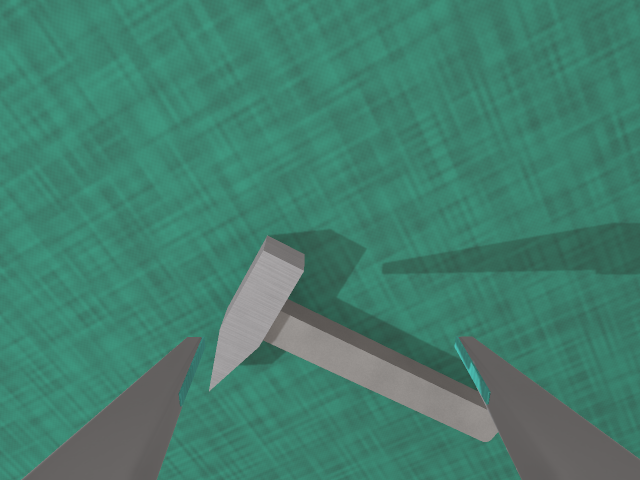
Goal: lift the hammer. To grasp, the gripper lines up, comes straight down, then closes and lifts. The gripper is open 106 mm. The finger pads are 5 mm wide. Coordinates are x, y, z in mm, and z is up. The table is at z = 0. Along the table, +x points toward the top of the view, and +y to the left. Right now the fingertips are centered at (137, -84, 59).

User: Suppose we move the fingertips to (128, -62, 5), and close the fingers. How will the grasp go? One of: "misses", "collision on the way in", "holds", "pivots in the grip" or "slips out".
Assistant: holds
